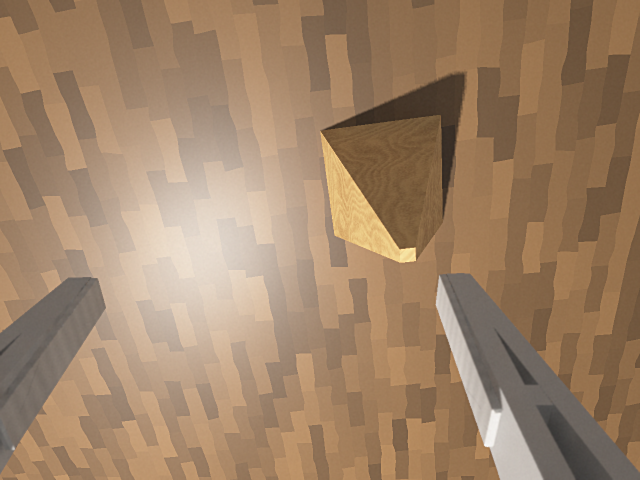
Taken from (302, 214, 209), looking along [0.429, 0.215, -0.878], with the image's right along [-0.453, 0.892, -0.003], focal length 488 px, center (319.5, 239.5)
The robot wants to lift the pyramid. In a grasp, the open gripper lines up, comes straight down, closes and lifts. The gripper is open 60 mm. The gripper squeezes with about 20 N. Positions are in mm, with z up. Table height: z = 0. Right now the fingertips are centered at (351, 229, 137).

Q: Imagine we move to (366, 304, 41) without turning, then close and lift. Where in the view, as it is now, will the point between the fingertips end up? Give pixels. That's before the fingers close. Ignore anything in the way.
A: (448, 252)

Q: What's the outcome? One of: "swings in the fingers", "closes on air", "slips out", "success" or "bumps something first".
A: bumps something first

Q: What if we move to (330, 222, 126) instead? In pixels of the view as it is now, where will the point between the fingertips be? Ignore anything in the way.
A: (287, 155)

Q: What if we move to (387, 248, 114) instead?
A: (289, 370)
